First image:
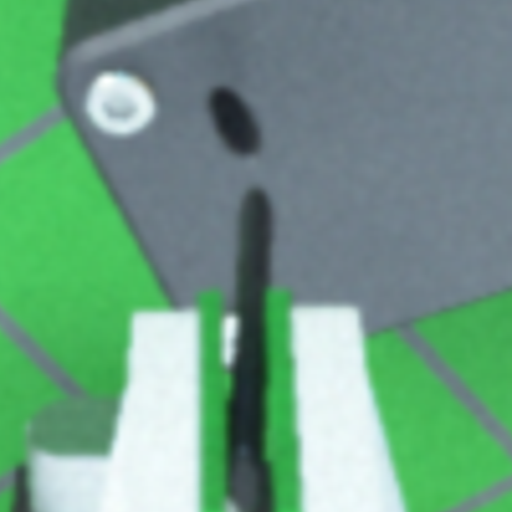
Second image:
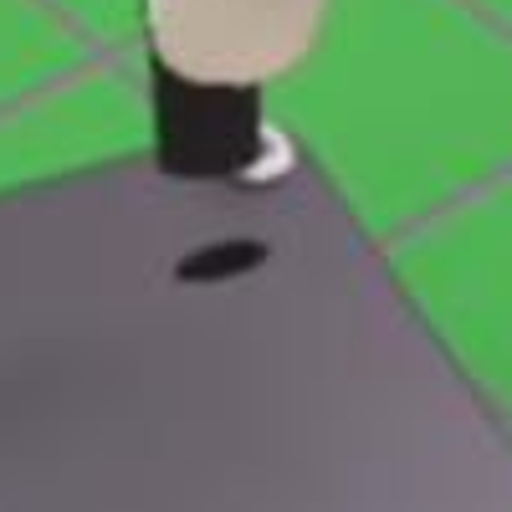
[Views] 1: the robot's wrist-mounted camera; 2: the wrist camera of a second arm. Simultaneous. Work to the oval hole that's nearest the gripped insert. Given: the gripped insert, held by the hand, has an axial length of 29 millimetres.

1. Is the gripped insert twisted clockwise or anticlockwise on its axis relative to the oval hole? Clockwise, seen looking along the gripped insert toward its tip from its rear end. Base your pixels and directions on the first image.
Clockwise
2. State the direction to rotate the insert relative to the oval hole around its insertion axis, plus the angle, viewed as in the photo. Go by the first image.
counterclockwise, 22°
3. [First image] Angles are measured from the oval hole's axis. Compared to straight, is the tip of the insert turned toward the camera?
Yes
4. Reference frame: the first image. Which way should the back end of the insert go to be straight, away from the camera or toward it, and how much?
Toward the camera, 8 degrees.
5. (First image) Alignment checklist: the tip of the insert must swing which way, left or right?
left
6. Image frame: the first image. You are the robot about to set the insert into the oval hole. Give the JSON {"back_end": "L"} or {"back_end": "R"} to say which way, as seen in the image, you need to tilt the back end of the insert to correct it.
{"back_end": "R"}
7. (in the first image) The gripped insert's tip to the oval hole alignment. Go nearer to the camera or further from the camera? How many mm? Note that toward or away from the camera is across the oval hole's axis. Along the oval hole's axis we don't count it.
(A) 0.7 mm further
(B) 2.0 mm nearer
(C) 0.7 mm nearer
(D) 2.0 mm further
B
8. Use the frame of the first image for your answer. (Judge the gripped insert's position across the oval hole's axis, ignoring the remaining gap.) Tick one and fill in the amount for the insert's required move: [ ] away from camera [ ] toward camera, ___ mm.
Toward camera, 2.0 mm
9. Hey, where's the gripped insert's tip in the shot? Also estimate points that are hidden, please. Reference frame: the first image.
(256, 215)
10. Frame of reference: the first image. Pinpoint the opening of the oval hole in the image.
(235, 123)
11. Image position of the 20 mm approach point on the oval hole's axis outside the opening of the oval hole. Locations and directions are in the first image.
(233, 259)
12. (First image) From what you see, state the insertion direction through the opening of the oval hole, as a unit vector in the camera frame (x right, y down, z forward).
[0.07, -0.52, 0.85]
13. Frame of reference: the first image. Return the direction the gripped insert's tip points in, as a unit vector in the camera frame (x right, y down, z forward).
[0.10, -0.63, 0.77]
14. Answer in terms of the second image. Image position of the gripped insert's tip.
(210, 168)
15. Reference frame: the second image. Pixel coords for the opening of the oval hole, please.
(221, 258)
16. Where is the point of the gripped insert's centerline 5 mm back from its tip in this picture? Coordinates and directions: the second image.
(207, 113)
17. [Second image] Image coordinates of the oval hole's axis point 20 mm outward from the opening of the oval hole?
(252, 51)
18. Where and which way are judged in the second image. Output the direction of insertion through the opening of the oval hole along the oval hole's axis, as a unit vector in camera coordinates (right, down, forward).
[-0.01, 0.59, 0.81]
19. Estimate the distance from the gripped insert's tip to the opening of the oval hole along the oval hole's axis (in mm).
10.9
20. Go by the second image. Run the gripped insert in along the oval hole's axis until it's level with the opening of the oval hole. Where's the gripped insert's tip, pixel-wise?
(194, 276)
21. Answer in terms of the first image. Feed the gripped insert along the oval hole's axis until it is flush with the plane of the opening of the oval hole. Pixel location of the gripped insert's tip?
(255, 143)
